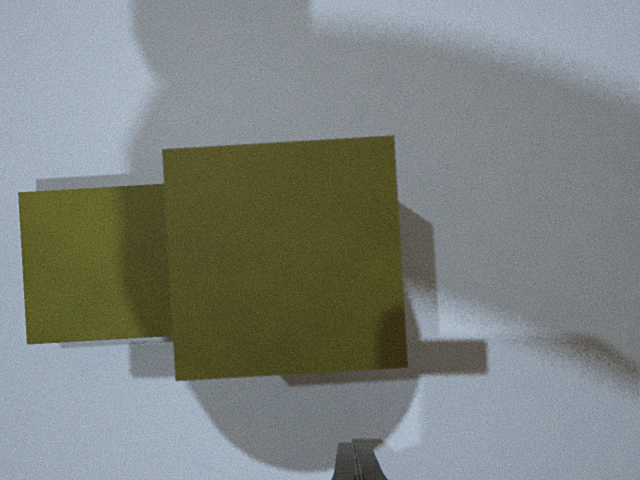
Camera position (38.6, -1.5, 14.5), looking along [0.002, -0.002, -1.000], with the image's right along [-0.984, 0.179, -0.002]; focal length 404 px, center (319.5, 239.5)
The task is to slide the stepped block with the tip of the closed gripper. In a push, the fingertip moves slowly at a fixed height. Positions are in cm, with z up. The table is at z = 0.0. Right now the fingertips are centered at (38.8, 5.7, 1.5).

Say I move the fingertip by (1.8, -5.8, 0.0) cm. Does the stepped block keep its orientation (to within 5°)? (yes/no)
yes

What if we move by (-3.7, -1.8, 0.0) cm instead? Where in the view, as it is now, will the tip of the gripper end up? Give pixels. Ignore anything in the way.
(457, 387)
